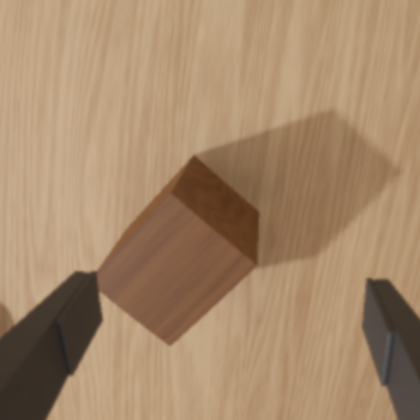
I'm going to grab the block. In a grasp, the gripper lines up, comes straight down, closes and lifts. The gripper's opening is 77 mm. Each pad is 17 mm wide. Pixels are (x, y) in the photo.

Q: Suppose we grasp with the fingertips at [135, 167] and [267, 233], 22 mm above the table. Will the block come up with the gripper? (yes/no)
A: yes
